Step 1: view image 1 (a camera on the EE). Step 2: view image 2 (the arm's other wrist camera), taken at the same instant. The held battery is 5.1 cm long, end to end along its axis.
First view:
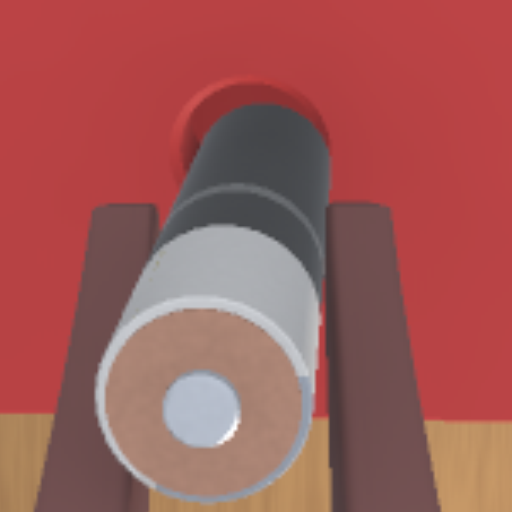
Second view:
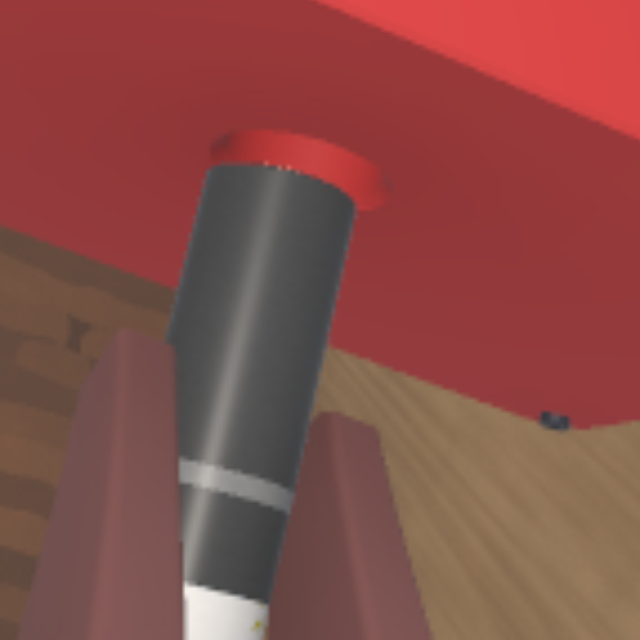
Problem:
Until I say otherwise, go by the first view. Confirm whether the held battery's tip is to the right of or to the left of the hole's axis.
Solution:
Right
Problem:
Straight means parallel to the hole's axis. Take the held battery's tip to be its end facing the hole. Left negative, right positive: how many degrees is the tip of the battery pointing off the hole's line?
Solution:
3°
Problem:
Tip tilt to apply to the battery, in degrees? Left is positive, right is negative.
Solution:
+3°
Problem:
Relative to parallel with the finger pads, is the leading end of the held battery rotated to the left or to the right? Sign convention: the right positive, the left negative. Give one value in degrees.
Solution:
5
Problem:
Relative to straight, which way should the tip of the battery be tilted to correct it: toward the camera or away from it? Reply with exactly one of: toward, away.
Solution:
toward
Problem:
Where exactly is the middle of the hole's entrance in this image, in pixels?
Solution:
(249, 153)
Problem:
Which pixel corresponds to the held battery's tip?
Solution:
(264, 167)
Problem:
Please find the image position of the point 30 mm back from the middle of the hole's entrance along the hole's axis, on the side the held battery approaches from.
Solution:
(233, 281)
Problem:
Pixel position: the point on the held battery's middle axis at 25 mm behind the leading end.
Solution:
(241, 256)
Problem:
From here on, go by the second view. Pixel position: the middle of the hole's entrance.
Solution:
(300, 172)
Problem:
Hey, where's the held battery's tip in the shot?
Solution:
(281, 188)
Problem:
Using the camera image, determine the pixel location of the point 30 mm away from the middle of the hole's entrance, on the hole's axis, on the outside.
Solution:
(220, 483)
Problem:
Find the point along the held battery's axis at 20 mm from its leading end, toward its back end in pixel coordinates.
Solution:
(232, 398)
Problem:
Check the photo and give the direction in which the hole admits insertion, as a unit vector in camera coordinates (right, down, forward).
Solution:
[0.26, -0.91, 0.33]
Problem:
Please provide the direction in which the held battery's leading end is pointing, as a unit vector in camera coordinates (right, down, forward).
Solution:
[0.23, -0.94, 0.26]
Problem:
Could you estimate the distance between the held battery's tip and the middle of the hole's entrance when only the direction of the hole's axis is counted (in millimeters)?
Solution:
2.4 mm
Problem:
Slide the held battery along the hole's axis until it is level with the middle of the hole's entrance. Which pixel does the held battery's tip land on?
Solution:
(287, 164)
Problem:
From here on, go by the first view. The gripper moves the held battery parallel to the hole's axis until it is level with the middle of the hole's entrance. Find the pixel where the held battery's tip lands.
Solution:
(264, 159)
